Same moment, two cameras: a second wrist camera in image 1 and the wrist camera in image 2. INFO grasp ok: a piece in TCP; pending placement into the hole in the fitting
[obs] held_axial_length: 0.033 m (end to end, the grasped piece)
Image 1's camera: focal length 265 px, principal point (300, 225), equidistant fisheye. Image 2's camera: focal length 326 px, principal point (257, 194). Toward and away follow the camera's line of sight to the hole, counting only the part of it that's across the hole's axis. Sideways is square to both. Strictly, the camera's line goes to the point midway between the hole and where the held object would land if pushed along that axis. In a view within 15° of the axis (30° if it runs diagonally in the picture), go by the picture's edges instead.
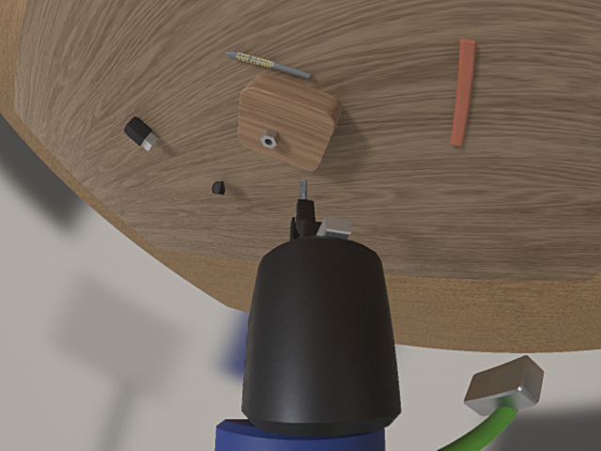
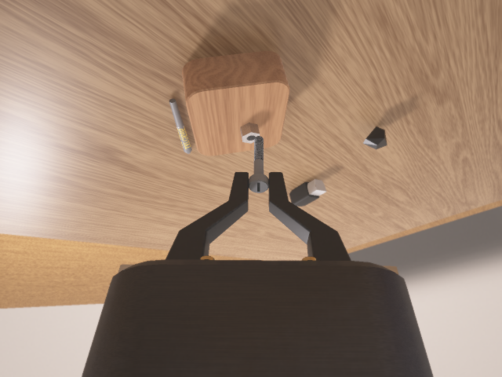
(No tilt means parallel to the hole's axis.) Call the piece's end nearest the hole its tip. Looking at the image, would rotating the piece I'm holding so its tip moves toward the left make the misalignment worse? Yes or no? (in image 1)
Yes
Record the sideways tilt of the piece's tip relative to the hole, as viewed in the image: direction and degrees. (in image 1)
Left, 13.4°
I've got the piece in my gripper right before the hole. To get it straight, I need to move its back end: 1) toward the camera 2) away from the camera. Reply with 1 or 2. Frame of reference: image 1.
2
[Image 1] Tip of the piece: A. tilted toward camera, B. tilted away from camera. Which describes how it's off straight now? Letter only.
B
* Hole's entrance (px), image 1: (268, 142)
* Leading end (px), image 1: (303, 182)
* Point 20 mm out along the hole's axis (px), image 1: (257, 160)
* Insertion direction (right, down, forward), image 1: [0.31, -0.81, 0.49]
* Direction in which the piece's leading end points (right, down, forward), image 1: [0.01, -0.78, 0.63]
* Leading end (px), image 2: (258, 139)
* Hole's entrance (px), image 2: (251, 138)
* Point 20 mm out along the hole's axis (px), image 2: (256, 164)
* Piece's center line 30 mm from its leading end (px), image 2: (258, 181)
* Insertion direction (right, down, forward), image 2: [-0.19, -0.90, 0.39]
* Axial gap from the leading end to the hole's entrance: 24.0 mm
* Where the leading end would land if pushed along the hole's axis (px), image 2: (250, 103)
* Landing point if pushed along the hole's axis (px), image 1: (313, 158)
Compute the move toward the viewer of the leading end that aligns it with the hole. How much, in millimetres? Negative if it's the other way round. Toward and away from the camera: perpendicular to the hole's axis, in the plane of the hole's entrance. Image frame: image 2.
-34.6
